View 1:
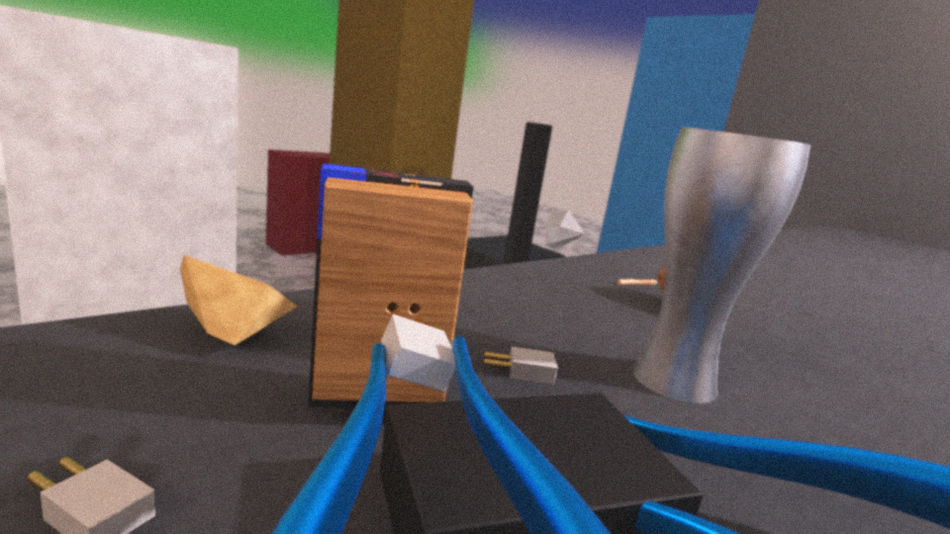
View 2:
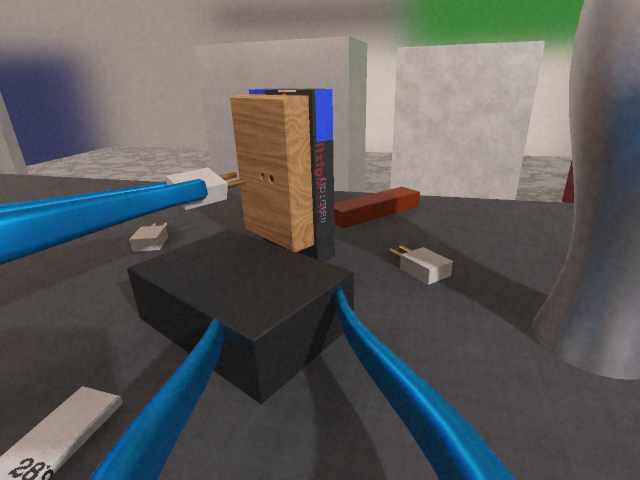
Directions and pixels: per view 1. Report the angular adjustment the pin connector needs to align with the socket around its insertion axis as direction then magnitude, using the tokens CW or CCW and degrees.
CCW 17
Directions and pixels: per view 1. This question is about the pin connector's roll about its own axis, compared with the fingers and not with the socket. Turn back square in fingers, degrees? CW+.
-27°
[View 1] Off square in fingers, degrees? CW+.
+27°
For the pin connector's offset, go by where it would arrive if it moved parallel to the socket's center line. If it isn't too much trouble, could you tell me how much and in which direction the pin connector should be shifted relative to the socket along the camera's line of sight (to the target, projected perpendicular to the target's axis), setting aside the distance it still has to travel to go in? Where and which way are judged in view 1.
3.3 mm away from the camera
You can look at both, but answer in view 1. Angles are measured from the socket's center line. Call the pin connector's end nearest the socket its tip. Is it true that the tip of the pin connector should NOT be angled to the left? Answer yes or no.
yes
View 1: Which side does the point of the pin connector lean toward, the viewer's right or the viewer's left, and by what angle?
The viewer's left, 3°
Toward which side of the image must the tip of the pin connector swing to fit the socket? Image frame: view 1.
Right
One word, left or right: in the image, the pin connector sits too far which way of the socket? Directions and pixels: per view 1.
right
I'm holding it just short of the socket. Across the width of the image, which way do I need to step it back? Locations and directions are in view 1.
To the left.
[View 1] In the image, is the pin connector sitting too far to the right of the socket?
Yes
